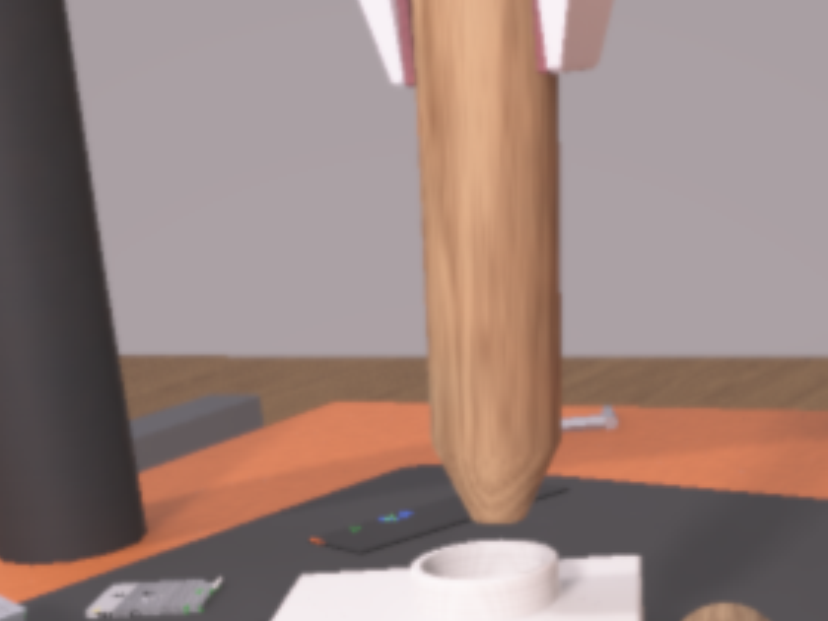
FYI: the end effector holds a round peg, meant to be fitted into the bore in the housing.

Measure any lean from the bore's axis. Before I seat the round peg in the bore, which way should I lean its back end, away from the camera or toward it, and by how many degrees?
Away from the camera, by 2 degrees.
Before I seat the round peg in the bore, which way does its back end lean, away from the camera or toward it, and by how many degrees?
Toward the camera, by 2 degrees.
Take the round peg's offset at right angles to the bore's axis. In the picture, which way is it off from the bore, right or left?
right
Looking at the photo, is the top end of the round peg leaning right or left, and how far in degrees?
Right, 3°
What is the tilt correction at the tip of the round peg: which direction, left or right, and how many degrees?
Right, 3°
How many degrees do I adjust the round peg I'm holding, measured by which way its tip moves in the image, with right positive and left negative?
3°
